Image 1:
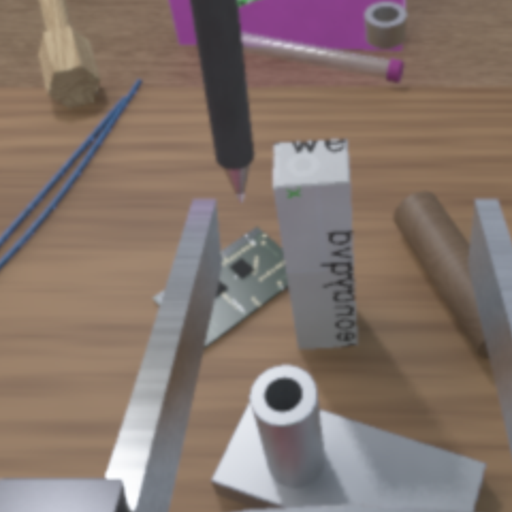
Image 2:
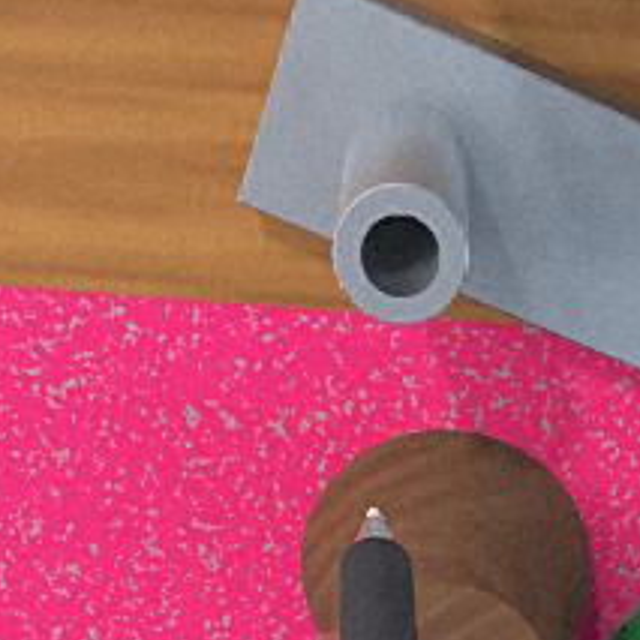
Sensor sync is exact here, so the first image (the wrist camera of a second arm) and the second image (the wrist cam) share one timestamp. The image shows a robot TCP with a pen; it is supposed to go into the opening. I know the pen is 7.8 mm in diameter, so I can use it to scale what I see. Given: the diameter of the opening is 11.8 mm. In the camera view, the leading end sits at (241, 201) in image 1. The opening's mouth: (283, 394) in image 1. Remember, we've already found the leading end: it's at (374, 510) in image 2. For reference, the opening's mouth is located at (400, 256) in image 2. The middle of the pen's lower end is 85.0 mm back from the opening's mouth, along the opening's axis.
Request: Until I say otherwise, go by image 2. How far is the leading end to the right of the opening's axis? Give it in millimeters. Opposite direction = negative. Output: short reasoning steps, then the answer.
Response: Leading end at (374, 510), opening at (400, 256)
Gap along the axis ≈ 85.0 mm
Pushed straight in, it lands at (394, 254)
Its miss has a component of 6.5 px to the left
Scale that way ≈ 6.86 px/mm
Offset = 6.5 / 6.86 = 0.9 mm
Answer: -0.9
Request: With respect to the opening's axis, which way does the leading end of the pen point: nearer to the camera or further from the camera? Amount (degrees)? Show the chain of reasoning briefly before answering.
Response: If it were straight, the pen would be seen about 25° from end-on
It's seen about 26° from end-on
Its back end leans 26 - 25 = 1° further from the camera, so its leading end points nearer to the camera
Answer: 1° nearer
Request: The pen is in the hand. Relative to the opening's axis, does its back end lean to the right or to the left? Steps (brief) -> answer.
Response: Leading end at (374, 510)
20 mm back along its center line: (377, 600)
If it were straight, that would be at (367, 596)
The difference has a component of 10.1 px to the right
At about 9.8 px/mm, that's 10.1 / 9.8 = 1.0 mm
Its back end leans asin(1.0 / 20) = 3° that way, so its leading end points to the left
Answer: Right
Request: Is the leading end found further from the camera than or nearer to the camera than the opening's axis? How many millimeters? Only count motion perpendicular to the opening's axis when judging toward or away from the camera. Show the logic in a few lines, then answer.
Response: Image 2: leading end at (374, 510), opening at (400, 256)
Image 1: leading end at (241, 201), opening at (283, 394)
Let g be the gap along the axis, d the offset away from image 2's camera, and s the offset to the right in image 2
s ≈ -0.9 mm
In image 2 it looks 25.9 mm out along the axis: 0.31 g + 0.95 d + 0.01 s = 25.9
In image 1 it looks 41.6 mm out along the axis: 0.48 g - 0.84 d - 0.26 s = 41.6
Solving: g = 85.2 mm, d = -0.5 mm
Answer: 0.5 mm nearer
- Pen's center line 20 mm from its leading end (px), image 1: (232, 133)
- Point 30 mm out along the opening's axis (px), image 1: (272, 340)
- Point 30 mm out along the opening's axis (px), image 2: (395, 331)
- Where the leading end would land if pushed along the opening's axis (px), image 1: (280, 393)
